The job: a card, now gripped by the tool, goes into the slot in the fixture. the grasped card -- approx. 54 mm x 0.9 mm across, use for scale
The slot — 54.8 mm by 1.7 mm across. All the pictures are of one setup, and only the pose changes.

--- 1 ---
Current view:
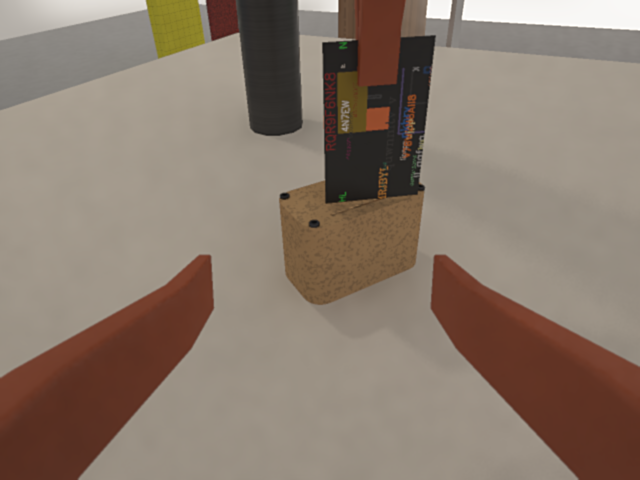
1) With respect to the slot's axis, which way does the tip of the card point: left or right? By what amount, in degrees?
0°

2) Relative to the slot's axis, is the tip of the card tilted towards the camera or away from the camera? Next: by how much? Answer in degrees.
0°
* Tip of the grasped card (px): [371, 199]
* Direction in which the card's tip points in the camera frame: [0.03, 0.82, 0.57]

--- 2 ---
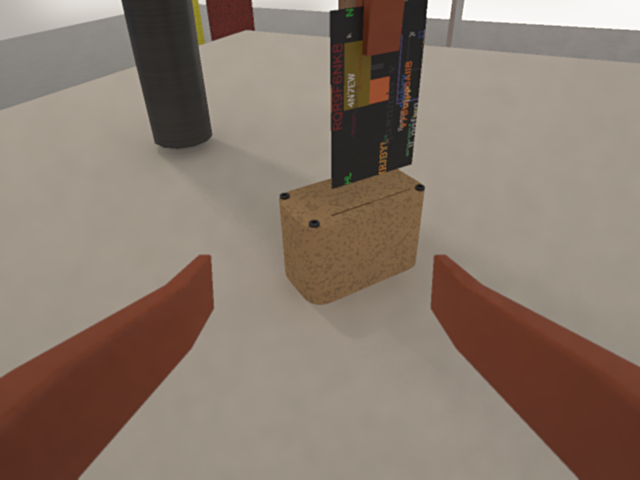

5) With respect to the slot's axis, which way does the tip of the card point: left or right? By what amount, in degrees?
0°

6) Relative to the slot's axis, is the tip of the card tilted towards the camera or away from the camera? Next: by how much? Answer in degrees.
0°
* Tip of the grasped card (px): [373, 176]
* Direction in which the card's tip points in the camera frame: [0.03, 0.82, 0.57]

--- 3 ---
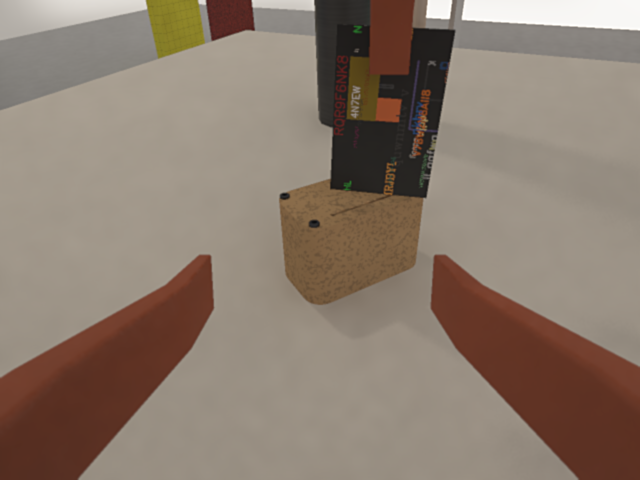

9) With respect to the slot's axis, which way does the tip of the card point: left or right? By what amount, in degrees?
3° left

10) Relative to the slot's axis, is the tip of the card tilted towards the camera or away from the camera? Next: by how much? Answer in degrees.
3° towards
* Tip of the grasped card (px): [377, 193]
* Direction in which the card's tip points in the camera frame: [-0.02, 0.84, 0.54]

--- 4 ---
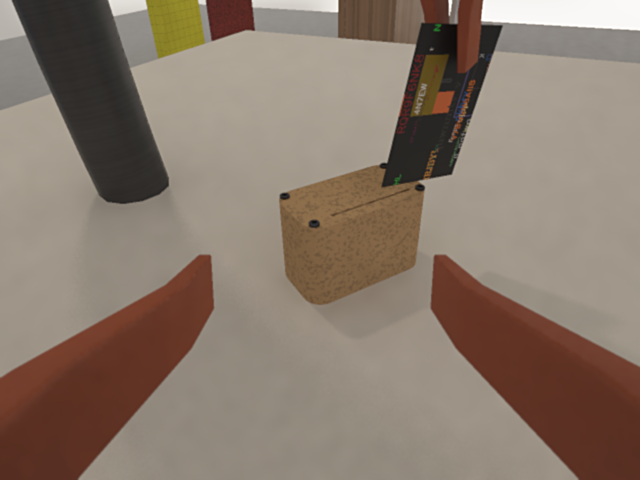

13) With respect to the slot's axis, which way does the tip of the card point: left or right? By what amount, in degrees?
9° left
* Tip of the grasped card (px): [418, 180]
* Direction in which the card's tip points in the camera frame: [-0.13, 0.81, 0.58]

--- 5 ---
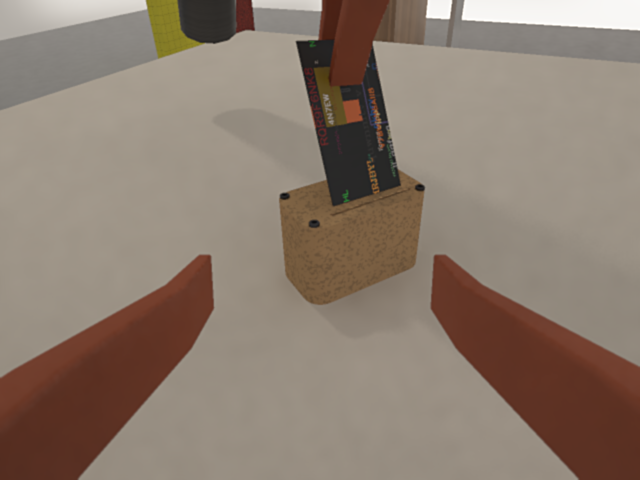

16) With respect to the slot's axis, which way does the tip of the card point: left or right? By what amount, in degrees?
14° right

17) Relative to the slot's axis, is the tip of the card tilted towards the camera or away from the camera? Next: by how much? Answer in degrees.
24° towards
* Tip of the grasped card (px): [368, 195]
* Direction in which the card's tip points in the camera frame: [0.22, 0.96, 0.15]

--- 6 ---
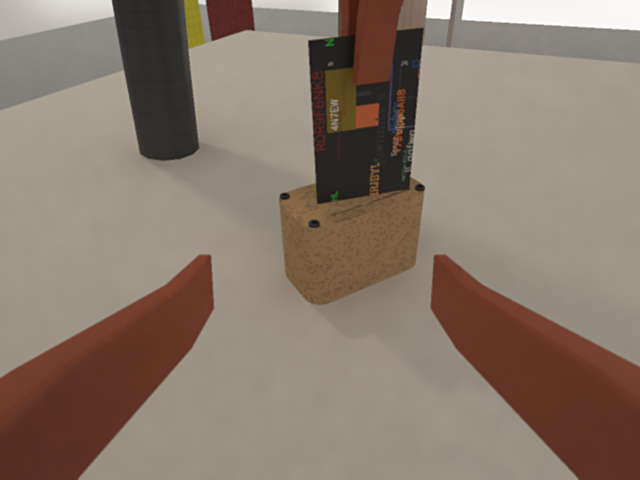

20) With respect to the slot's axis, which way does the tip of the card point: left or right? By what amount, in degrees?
1° right

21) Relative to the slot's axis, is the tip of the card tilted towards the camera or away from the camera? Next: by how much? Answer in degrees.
3° away
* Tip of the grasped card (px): [363, 196]
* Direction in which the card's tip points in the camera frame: [0.05, 0.79, 0.61]

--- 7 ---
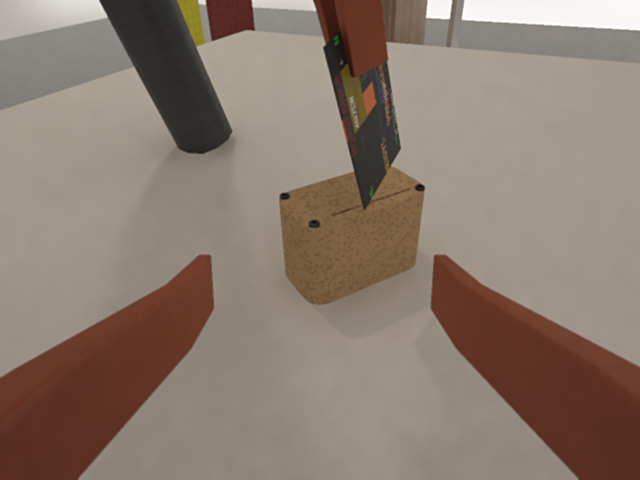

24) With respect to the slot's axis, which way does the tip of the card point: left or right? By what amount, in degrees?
12° right

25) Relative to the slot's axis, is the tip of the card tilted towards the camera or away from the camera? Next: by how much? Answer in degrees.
10° away
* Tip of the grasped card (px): [383, 177]
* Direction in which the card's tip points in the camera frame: [0.26, 0.70, 0.66]

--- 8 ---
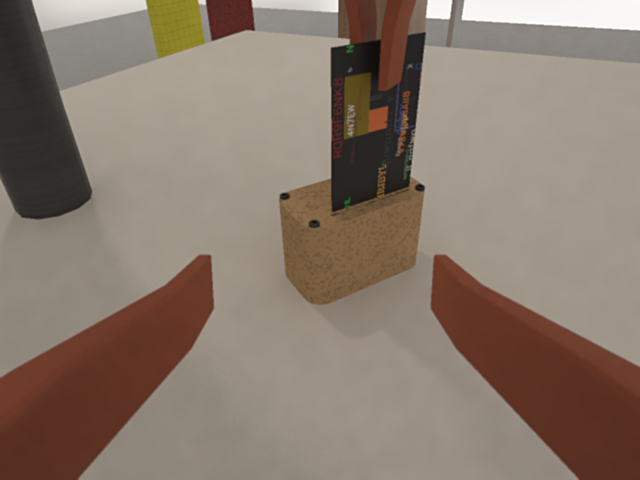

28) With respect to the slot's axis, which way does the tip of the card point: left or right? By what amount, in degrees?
0°

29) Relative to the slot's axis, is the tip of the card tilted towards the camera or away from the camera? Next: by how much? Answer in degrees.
0°
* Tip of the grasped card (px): [371, 199]
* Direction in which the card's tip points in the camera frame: [0.02, 0.82, 0.57]
